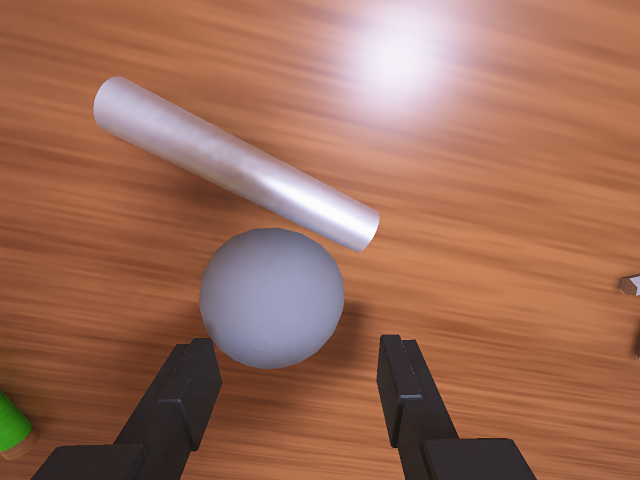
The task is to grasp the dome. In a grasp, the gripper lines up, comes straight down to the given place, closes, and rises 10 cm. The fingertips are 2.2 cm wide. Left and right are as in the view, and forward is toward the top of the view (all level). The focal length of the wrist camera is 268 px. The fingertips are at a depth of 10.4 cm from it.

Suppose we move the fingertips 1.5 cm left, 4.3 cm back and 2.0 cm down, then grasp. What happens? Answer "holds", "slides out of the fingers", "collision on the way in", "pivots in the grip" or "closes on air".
closes on air

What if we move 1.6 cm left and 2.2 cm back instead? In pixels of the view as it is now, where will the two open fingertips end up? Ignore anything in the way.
[187, 399] and [334, 396]

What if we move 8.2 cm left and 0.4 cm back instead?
[9, 369] and [167, 366]
